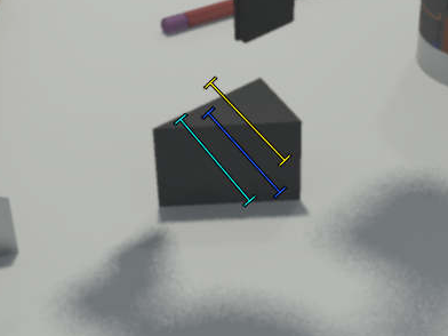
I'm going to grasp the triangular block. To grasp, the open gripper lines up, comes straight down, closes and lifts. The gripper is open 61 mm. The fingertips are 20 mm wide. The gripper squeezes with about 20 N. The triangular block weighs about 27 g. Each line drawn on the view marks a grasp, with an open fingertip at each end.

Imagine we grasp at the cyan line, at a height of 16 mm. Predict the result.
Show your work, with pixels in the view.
Open fingertips: [180, 119] and [249, 200]
Way in: clear.
The fingers overlap it by 18 mm from their tips.
Width at the pads: 22 mm
Once gripped, the pads press on it about 20° from head-on.
Weight: about 27 g
Center of mass: [239, 148], 10 mm horizontally from the middle of where it's gripped
The pads can hold that.
Answer: It's held firmly, and lifts cleanly.
